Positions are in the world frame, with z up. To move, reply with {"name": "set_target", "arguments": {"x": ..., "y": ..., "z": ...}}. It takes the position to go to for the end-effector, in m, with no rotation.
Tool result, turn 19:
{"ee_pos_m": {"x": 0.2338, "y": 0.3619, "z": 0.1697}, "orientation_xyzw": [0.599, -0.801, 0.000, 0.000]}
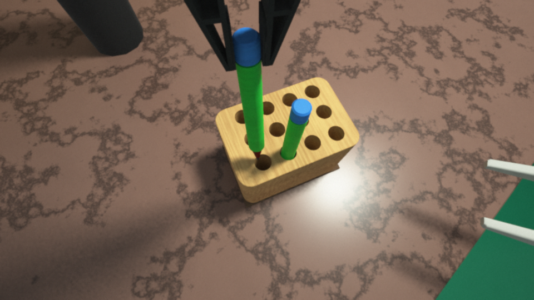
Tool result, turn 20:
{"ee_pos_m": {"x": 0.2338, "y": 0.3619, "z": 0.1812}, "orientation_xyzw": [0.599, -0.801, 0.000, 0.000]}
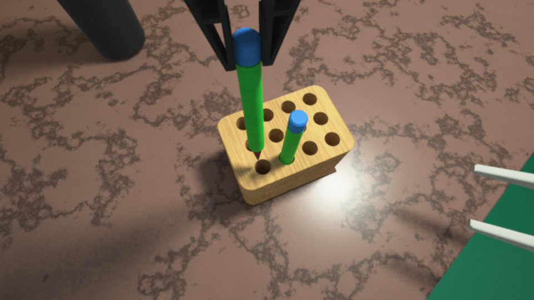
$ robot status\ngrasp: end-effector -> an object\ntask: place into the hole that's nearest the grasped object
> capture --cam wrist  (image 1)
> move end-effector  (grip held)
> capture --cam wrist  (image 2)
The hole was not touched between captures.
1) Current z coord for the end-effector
0.1812
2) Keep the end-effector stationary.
{"name": "set_target", "arguments": {"x": 0.2338, "y": 0.3619, "z": 0.1812}}
